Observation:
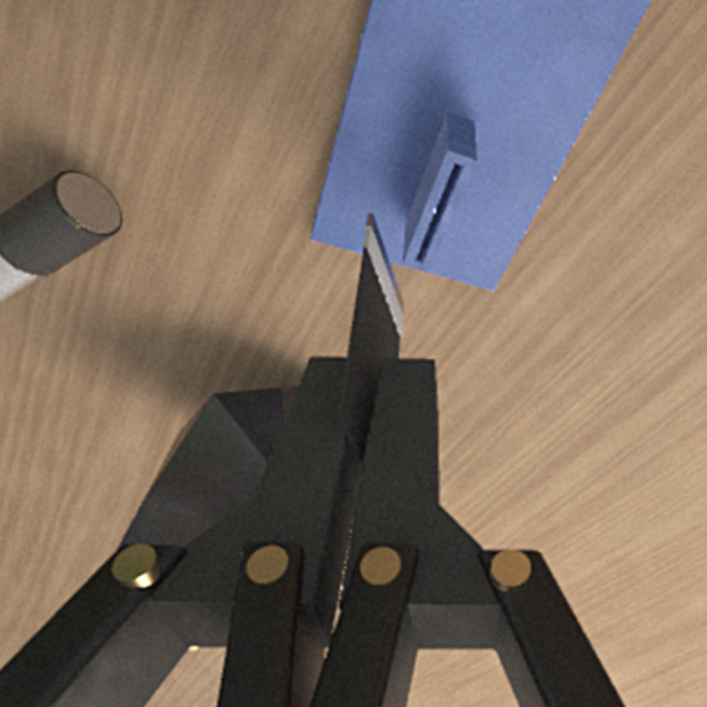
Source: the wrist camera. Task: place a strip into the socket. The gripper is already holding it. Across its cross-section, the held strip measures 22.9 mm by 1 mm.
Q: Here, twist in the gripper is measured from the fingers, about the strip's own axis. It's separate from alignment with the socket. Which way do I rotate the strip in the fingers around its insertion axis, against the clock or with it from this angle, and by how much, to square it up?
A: With the clock, 10°
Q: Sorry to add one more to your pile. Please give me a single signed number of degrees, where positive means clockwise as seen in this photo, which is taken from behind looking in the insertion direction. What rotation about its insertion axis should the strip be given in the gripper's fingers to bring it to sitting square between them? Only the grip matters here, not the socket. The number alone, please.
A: 10
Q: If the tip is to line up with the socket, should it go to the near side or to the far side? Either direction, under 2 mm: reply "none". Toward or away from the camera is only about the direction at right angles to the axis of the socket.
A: near side
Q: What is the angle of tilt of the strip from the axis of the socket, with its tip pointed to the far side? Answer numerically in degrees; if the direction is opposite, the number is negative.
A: 0
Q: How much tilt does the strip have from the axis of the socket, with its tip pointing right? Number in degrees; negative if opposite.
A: 0
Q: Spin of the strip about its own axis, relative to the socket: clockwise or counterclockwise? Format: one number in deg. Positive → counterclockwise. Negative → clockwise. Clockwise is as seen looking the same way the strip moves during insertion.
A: 31
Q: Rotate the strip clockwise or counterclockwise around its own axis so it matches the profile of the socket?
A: clockwise
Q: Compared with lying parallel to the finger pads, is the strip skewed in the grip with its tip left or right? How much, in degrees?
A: left, 3°
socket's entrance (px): (437, 216)
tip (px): (387, 260)
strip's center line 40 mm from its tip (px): (368, 425)
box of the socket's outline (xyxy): [415, 163, 462, 262]
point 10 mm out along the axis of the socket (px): (436, 248)
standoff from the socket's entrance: 2.6 mm
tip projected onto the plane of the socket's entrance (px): (387, 252)
